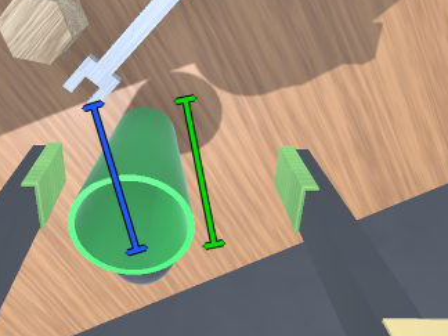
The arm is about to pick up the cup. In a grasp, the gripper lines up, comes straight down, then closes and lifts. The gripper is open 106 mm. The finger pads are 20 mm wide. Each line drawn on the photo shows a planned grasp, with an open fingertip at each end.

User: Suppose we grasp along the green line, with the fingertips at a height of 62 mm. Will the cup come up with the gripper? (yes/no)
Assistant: no
